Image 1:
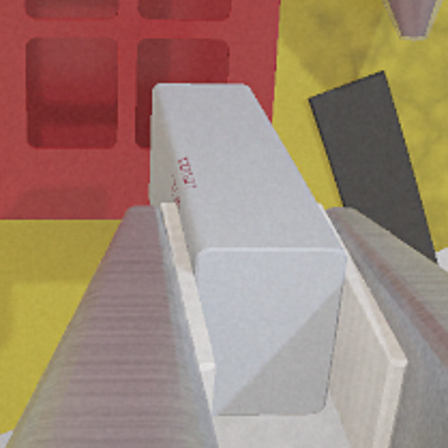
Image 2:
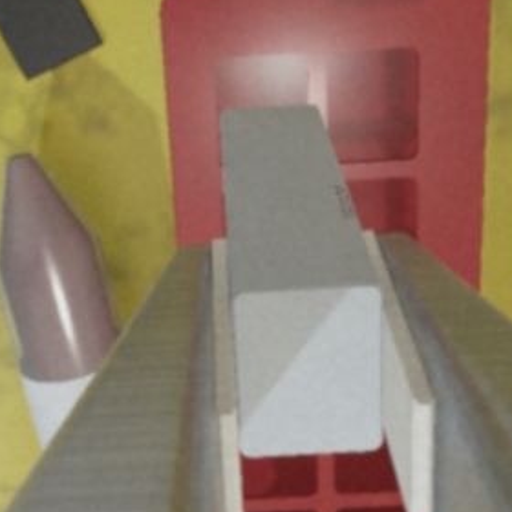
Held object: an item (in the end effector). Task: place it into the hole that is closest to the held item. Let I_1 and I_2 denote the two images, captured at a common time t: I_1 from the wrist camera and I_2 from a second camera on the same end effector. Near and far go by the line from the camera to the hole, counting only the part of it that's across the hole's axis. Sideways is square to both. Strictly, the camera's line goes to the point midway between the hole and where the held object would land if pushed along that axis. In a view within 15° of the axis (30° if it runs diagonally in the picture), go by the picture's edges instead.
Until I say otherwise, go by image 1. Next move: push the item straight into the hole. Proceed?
Yes. It's lined up and straight, so push it straight in.
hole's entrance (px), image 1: (181, 95)
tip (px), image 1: (199, 144)
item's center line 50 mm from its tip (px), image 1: (245, 278)
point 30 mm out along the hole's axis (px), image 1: (199, 145)
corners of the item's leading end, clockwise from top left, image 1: (152, 82), (251, 84), (243, 203), (148, 203)
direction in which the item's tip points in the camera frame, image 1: [0.00, -0.44, 0.90]
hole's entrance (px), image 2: (262, 113)
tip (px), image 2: (271, 167)
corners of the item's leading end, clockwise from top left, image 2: (219, 108), (319, 103), (322, 222), (226, 228)
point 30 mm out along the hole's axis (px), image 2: (272, 167)
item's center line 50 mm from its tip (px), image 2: (297, 310)
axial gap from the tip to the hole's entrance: 29.6 mm
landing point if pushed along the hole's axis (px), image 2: (262, 113)
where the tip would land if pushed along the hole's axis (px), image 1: (181, 95)
